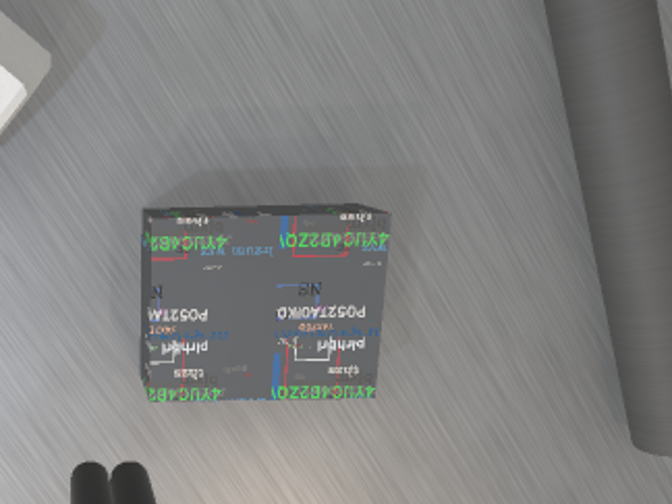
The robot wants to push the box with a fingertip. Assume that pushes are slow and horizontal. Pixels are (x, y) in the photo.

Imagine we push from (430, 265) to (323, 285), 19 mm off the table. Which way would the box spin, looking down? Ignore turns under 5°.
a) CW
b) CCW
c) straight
c

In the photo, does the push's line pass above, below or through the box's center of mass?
Through it

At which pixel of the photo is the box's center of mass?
(255, 301)

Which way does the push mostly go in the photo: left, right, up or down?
left
